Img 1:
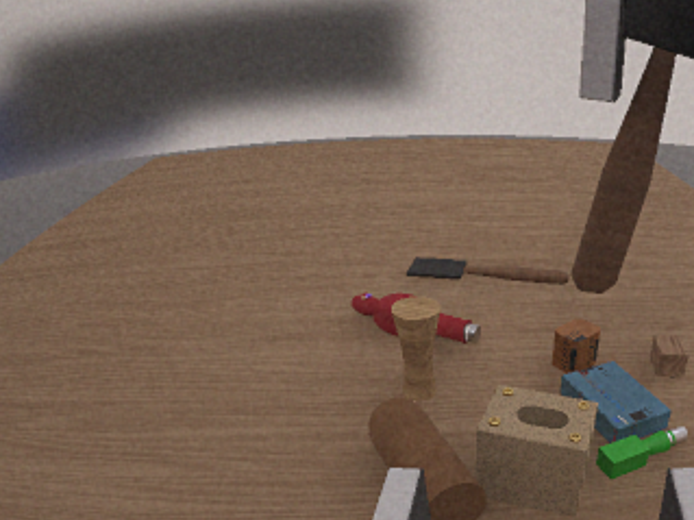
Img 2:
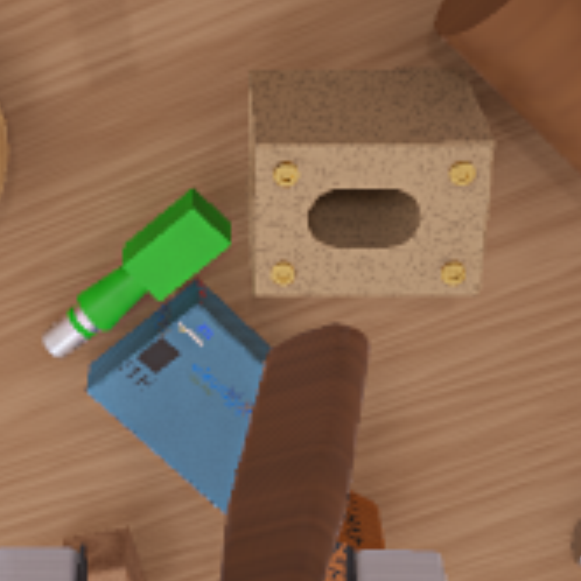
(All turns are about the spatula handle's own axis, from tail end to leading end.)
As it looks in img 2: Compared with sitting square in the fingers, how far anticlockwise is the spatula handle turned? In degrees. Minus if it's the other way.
26

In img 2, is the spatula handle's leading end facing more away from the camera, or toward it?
Away

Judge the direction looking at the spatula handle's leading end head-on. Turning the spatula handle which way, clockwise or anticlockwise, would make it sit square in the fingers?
Anticlockwise
